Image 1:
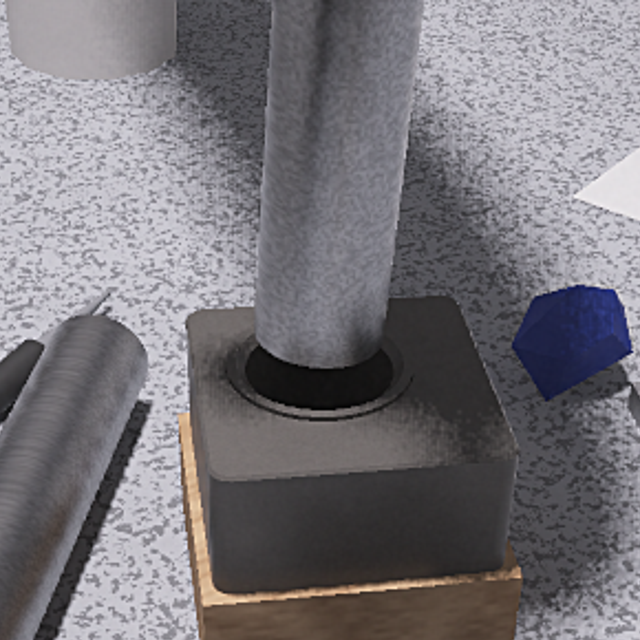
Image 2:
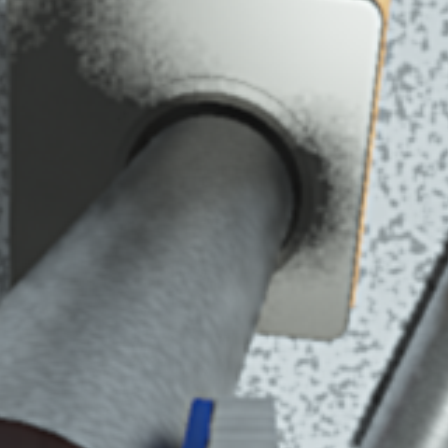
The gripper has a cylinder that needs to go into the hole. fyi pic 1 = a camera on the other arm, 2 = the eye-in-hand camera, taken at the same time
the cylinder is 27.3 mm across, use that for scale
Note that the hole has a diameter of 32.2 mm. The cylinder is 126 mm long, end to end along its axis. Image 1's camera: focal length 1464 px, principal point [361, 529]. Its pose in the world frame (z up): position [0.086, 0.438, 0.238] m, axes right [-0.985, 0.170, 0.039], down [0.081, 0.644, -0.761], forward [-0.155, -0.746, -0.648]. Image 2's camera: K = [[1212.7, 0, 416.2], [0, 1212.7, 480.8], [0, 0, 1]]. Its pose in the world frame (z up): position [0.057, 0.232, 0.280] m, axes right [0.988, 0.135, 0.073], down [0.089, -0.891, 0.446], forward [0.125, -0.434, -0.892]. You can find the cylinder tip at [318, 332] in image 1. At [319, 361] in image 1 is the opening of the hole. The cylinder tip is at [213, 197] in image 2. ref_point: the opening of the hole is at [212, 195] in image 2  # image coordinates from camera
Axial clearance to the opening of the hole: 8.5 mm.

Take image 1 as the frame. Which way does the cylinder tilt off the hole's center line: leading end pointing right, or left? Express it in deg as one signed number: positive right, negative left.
-3.3

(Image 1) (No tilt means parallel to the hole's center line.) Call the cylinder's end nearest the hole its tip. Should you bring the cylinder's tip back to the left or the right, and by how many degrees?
The right, 3.3°

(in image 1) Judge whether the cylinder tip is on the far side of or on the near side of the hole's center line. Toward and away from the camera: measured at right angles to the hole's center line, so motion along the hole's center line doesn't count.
Near side

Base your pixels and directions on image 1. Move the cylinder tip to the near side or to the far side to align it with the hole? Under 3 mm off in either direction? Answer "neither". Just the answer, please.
neither
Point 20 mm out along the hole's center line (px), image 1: [321, 280]
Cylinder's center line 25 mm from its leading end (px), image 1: [328, 225]
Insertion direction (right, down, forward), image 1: [-0.04, 0.76, 0.65]
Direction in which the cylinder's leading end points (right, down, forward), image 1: [-0.10, 0.77, 0.63]
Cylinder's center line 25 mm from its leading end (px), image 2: [191, 236]
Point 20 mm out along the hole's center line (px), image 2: [203, 224]
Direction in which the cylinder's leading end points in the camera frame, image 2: [-0.01, -0.45, 0.90]
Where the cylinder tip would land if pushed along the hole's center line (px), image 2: [216, 186]
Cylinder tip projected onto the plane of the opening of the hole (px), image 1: [317, 365]
